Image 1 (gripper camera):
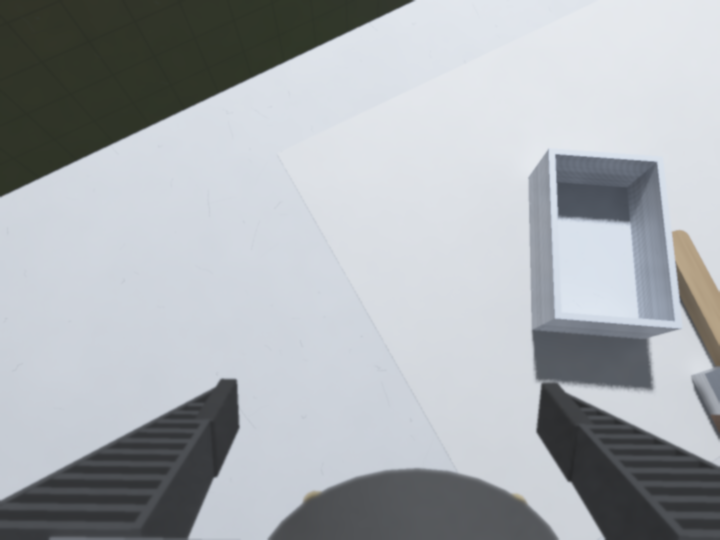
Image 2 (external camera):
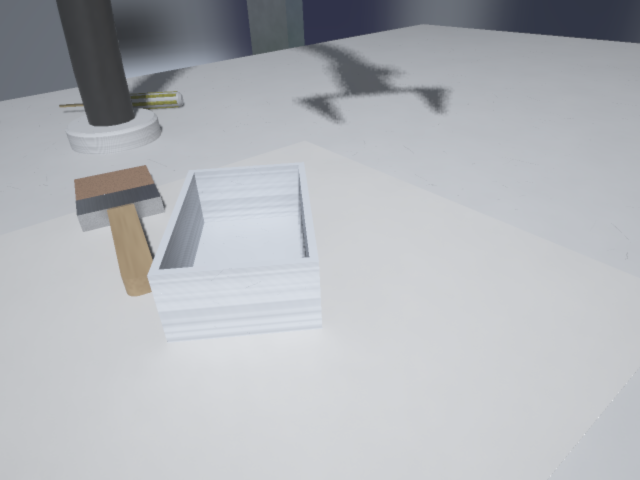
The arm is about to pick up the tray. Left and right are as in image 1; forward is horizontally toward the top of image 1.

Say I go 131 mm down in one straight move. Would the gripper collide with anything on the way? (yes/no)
no
